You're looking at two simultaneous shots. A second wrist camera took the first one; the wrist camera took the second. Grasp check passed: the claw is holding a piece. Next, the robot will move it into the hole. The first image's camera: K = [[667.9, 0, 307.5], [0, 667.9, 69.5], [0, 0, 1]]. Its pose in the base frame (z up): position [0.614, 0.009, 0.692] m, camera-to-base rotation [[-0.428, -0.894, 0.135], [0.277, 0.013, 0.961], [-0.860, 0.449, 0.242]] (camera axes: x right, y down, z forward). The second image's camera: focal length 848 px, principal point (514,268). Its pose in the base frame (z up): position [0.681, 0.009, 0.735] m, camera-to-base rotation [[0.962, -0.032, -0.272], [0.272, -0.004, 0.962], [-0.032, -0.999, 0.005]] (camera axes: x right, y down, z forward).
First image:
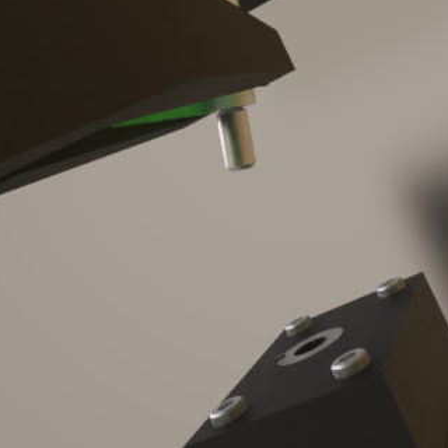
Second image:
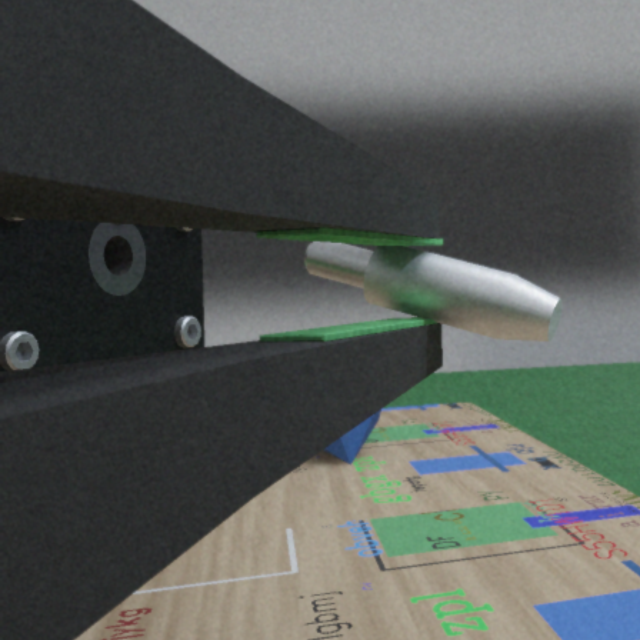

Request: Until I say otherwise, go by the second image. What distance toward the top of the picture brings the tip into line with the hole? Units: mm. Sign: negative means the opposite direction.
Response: 1.0
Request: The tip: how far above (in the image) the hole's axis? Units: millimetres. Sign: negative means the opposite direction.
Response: -1.0
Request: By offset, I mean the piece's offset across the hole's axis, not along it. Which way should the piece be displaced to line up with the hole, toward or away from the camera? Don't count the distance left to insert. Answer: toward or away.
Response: toward
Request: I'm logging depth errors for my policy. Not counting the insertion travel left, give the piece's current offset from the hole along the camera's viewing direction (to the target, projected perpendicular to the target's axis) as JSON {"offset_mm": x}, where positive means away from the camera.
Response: {"offset_mm": 2.2}
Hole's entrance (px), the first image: (310,346)
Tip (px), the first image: (241,169)
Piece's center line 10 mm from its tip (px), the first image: (231,113)
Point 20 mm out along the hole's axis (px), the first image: (260,235)
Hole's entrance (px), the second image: (118,255)
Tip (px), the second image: (311,254)
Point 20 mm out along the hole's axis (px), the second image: (232,250)
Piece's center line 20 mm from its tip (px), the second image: (436,288)
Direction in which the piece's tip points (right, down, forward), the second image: [-0.93, -0.24, 0.26]
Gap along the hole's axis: 31.7 mm
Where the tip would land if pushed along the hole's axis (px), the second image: (129,262)
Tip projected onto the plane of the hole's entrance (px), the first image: (318,339)
